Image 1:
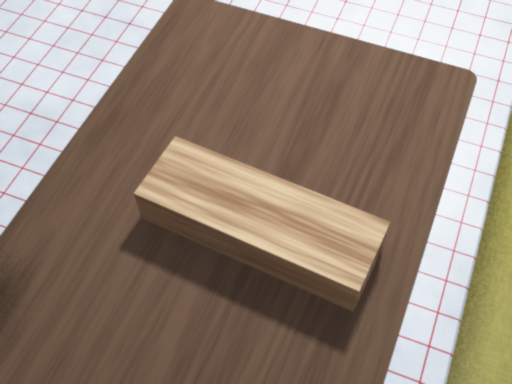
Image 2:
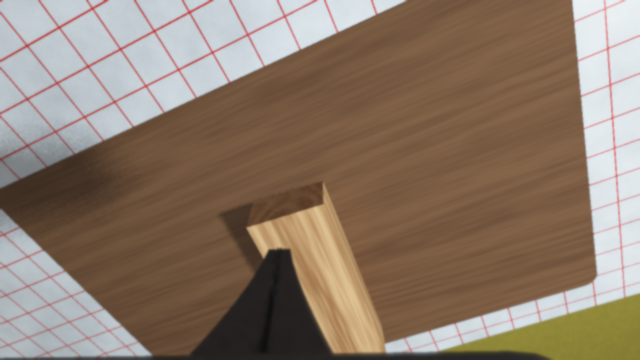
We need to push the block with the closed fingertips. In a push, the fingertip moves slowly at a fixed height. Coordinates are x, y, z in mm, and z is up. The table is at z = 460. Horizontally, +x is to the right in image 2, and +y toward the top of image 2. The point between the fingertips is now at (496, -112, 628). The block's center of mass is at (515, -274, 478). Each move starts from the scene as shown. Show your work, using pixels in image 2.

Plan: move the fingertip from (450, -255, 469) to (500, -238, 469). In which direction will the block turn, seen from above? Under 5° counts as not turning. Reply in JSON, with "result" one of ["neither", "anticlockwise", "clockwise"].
Center of mass: (324, 283)
Path: (251, 262) to (307, 246)
Looking along the push, its line passes 39 mm left of the center of mass.
Pushing on the left turns it clockwise.
Answer: {"result": "clockwise"}

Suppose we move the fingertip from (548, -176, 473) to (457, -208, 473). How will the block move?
Center of mass: (324, 283)
Path: (366, 186) to (253, 221)
Looking along the push, its line passes 81 mm right of the center of mass.
Pushing on the right turns it counterclockwise.
Answer: It slides, and turns counterclockwise by about 30° (seen from above).

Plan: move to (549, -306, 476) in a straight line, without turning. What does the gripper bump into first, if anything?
Path of the gripper's tip: (280, 258) to (359, 307)
Height above the table: 168 mm to 16 mm
After 220 mm, a finger hits the block at (355, 308).
Answer: The block
